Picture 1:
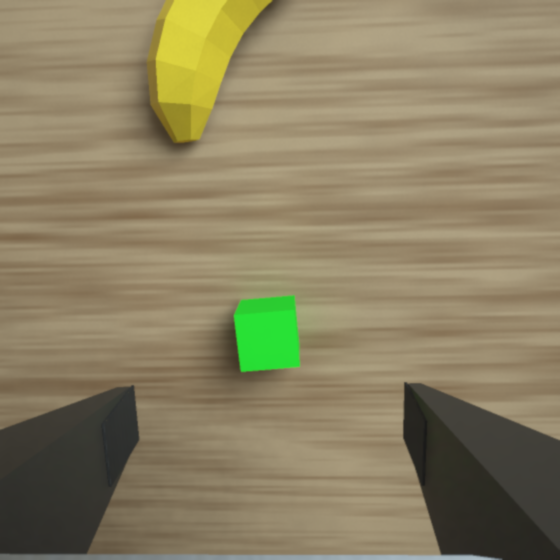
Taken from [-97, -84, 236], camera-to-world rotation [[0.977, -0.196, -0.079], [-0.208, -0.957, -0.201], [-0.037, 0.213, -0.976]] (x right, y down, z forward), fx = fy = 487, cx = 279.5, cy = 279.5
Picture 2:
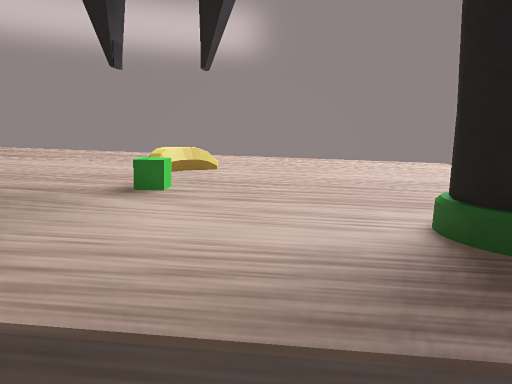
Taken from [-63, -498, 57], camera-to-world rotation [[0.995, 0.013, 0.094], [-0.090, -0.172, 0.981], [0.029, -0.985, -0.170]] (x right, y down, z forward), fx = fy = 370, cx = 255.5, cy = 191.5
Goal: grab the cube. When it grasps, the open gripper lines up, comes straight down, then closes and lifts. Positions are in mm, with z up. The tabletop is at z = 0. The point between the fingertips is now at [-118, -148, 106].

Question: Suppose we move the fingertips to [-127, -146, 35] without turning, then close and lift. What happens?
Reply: The fingers miss it, and close on air.

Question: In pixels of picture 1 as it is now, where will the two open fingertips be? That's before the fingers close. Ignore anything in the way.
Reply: [170, 333] and [348, 330]

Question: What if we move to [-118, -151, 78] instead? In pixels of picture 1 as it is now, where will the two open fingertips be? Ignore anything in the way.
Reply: [165, 381] and [387, 378]

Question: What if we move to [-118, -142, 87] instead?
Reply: [151, 369] and [388, 365]
